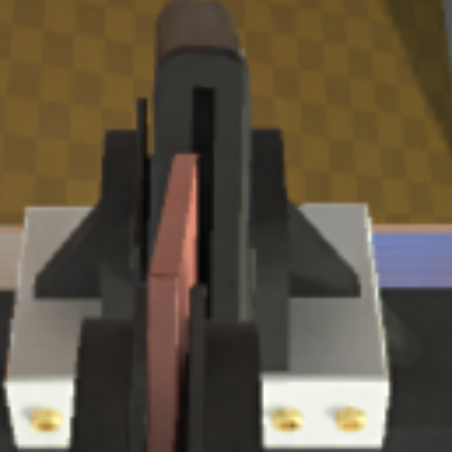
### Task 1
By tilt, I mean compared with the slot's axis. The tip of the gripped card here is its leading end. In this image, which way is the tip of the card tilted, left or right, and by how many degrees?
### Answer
Right, 4 degrees
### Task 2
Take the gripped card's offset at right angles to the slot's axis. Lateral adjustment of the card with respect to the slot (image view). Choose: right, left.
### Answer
Right
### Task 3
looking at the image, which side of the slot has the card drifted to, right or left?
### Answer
left
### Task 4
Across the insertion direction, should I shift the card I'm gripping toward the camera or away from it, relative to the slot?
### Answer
I should shift it toward the camera.
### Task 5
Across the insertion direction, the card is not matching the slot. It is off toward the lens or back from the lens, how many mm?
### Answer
Back from the lens, 1.0 mm.
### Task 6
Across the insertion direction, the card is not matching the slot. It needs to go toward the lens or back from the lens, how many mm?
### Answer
Toward the lens, 1.0 mm.
